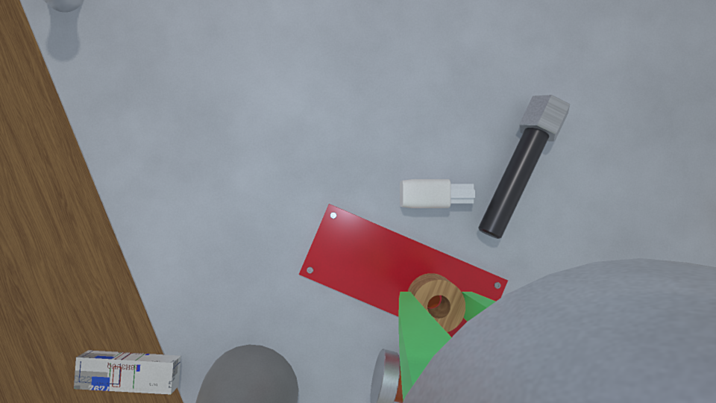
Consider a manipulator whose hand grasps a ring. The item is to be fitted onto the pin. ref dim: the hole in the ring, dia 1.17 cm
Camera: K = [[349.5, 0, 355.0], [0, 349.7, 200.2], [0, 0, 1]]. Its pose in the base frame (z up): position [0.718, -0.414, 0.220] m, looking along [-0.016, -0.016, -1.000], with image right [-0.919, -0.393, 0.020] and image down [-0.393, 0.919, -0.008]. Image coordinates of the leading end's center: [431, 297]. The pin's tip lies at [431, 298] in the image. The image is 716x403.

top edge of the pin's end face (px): [431, 290]
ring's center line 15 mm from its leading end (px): [438, 305]
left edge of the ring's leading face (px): [406, 297]
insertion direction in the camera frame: [-0.02, 0.01, 1.00]
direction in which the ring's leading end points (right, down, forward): [-0.02, 0.01, 1.00]
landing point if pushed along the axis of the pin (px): [431, 297]
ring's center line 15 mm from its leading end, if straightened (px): [438, 305]
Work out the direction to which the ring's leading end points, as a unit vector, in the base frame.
[0.00, 0.00, -1.00]
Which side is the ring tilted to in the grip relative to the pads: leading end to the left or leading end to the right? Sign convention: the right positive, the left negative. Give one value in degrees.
0.0
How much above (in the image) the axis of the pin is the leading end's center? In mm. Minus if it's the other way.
0.7
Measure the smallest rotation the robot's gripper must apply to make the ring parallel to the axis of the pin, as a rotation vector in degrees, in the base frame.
[0, 0, 0]
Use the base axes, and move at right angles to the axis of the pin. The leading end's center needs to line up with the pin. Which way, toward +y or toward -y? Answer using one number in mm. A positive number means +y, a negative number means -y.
0.6
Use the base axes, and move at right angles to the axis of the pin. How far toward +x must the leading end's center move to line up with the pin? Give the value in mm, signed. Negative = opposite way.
-0.3
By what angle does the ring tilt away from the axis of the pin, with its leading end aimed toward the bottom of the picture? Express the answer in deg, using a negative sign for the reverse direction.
0.0
